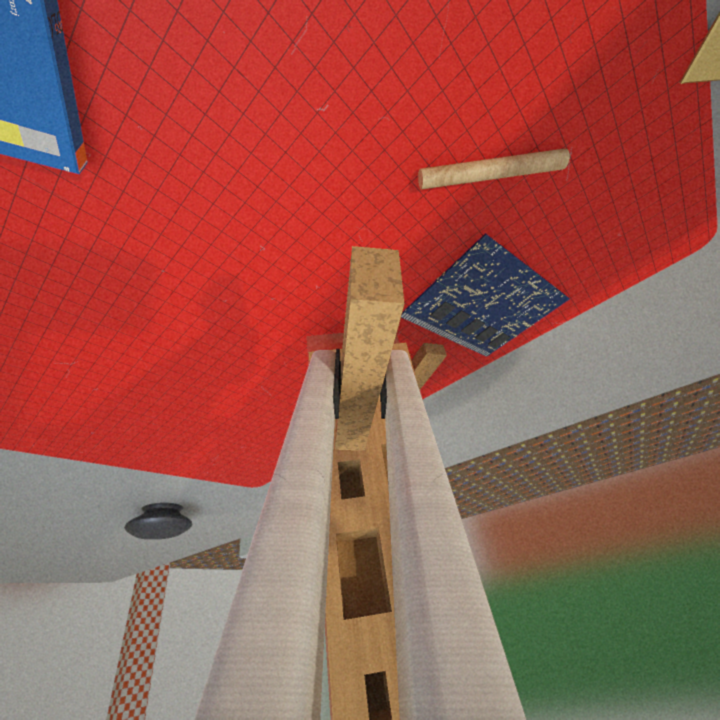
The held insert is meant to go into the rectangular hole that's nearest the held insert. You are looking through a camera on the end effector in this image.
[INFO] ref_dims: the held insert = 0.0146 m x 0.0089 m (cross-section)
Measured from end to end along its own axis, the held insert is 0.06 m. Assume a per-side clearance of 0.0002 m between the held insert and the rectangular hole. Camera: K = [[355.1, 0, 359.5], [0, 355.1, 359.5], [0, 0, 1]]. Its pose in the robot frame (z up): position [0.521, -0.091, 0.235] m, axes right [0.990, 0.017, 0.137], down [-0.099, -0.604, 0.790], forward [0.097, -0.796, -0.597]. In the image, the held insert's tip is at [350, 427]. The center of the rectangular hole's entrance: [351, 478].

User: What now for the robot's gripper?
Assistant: Swing the held insert's rear end 5° left, pivoting on its leading end. Twist it 8° counterclockwise, as seen from its rear end. Shift the held insert 2 mm towards the camera. Then guide it straight in.
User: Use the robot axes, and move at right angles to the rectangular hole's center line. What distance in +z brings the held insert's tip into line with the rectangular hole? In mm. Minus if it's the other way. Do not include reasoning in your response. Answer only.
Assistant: 2
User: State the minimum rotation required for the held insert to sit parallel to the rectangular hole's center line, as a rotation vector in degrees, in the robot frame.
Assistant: [0, 0, 5]
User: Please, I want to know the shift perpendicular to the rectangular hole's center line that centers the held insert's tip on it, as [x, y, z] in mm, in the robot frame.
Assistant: [-0.1, 0.0, 2.3]
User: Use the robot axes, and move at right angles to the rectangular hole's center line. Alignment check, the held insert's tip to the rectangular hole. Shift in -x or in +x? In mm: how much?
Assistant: 0 mm
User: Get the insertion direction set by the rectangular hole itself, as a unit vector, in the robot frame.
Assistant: [0.00, -1.00, 0.00]
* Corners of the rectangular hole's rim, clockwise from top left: [337, 462], [360, 459], [365, 496], [341, 499]
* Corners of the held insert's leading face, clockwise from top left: [336, 406], [364, 408], [364, 450], [334, 449]
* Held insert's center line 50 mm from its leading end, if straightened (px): [349, 313]
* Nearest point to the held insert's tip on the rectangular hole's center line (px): [350, 434]
